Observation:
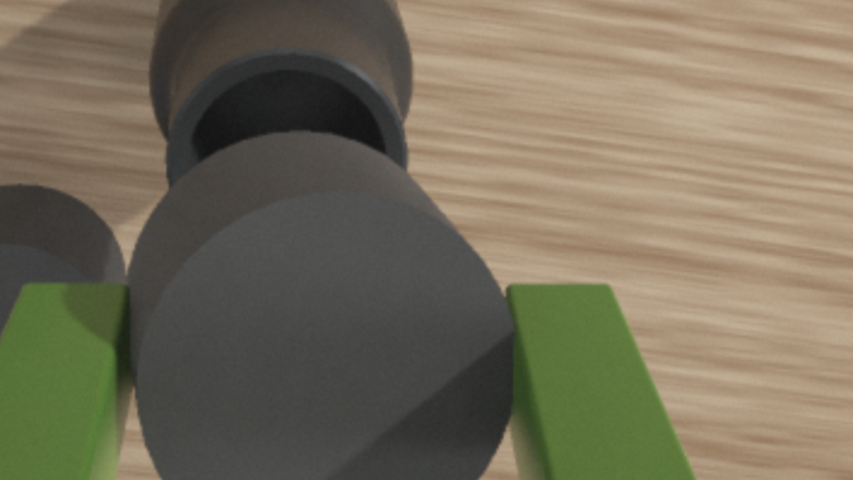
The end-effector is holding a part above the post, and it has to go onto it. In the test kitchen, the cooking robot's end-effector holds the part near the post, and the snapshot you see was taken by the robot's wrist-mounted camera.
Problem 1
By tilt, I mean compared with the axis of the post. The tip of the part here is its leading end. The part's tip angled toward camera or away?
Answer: away
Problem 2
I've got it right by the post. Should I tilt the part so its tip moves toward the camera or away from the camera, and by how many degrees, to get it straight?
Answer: Tip toward the camera, 8°
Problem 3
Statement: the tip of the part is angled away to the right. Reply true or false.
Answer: false
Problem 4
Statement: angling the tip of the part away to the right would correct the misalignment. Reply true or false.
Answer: true
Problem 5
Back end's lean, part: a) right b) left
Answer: a
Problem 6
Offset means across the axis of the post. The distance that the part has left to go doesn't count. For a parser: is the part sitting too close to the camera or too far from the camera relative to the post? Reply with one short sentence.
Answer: It is too far from the camera.
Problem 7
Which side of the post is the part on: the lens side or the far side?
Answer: the far side
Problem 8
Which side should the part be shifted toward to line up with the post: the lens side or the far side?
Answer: the lens side
